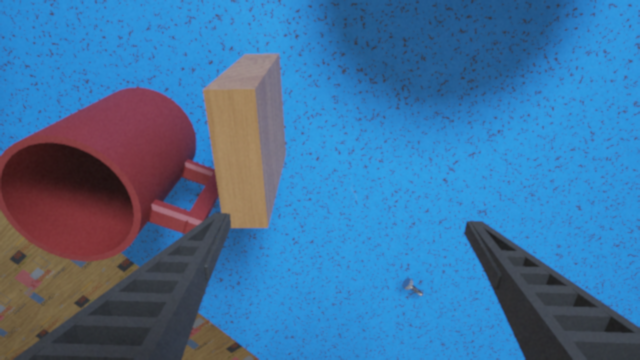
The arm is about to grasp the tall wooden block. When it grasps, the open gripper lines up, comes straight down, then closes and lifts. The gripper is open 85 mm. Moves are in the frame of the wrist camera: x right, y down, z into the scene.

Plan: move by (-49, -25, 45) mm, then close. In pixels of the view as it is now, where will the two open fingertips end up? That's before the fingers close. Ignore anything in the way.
(147, 157) and (326, 163)

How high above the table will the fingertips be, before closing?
91 mm

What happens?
It's held firmly, and lifts cleanly.

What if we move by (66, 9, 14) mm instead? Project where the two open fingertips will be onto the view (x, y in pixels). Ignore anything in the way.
(403, 238) and (617, 244)

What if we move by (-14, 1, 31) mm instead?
(215, 215) and (407, 221)

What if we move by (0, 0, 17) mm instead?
(240, 215) and (449, 222)

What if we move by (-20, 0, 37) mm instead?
(203, 211) and (390, 217)

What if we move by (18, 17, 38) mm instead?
(288, 248) and (474, 254)

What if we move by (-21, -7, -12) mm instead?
(160, 203) and (415, 211)

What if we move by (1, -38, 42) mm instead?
(252, 129) and (434, 135)
